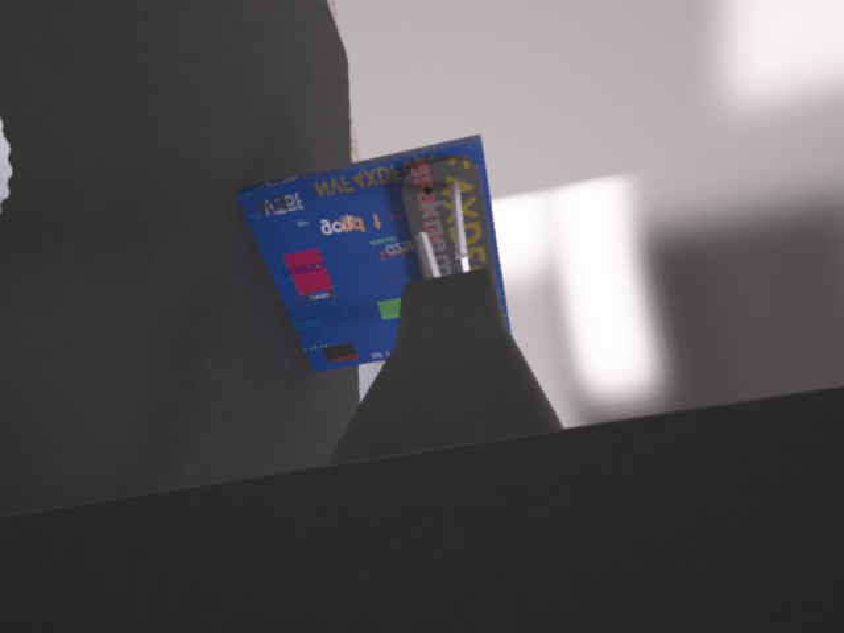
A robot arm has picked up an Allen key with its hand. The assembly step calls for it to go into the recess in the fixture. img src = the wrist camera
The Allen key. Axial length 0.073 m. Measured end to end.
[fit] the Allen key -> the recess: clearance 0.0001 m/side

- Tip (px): (421, 237)
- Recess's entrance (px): (427, 190)
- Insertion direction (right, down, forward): [0.02, -0.55, 0.84]
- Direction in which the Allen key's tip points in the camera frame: [-0.11, -0.52, 0.85]
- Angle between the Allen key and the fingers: 7°
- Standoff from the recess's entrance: 63 mm
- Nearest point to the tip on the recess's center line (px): (424, 261)
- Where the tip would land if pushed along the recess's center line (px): (425, 171)
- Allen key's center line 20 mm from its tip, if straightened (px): (420, 269)

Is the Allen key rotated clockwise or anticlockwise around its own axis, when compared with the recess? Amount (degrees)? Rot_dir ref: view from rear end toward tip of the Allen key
Unclear from this view: somewhere between 18° clockwise and 17° anticlockwise. A closer look or another angle would help.

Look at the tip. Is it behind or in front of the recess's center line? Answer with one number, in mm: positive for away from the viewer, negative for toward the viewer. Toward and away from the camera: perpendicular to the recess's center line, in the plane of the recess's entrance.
-8

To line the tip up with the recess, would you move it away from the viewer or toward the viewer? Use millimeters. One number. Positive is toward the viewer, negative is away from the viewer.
-8

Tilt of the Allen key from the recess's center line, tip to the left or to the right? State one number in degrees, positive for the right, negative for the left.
-8

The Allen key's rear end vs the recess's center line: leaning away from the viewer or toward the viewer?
Toward

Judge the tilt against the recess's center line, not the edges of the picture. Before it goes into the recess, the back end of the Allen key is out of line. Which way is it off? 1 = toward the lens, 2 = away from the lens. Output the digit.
1

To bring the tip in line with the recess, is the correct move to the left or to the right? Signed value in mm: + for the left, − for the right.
-1

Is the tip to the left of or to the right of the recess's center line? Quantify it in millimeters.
Left, 1 mm
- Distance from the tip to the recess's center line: 8 mm
